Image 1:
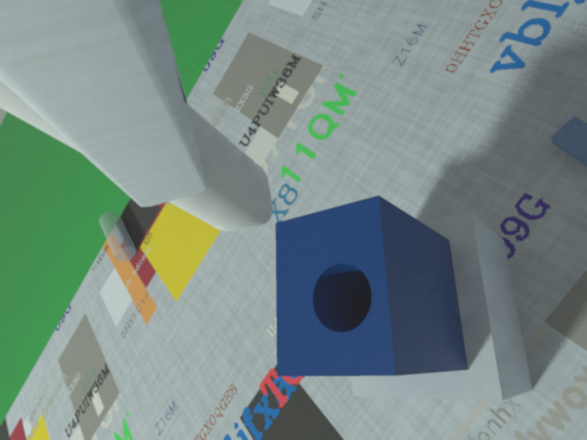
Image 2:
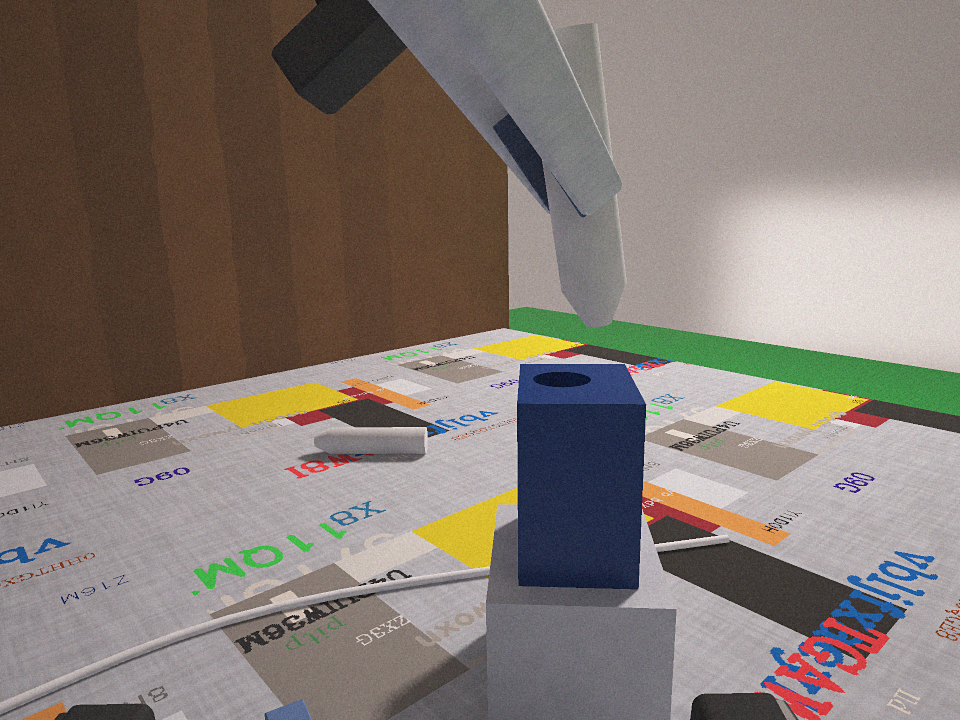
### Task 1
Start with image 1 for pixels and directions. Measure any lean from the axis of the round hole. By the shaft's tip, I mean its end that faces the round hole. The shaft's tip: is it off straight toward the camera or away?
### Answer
Away, by 6°.

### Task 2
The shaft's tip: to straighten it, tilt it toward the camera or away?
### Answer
Toward, by 6°.

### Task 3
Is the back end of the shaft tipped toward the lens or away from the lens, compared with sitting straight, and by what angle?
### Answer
Toward the lens, 6°

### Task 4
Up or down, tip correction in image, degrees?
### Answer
Up 8°

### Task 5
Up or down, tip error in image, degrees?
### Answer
Down 8°

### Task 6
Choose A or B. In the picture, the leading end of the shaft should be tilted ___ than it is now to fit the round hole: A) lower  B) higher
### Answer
B

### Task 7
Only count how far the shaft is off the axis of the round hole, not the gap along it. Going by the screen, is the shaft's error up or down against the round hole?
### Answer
The error is up on the screen.

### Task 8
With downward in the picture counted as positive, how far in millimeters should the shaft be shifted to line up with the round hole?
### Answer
+19 mm

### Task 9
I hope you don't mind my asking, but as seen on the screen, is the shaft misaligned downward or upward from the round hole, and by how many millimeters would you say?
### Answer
Upward, 19 mm

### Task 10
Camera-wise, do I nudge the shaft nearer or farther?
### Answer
nearer

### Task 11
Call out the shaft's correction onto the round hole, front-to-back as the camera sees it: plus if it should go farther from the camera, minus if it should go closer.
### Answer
-21 mm
